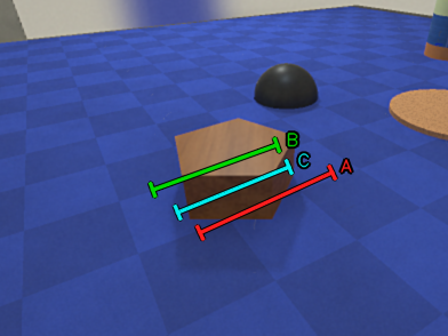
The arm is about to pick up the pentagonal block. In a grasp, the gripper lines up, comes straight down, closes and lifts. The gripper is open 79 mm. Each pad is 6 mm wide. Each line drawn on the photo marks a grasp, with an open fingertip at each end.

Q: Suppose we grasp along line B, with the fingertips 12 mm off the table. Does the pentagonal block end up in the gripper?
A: Yes.
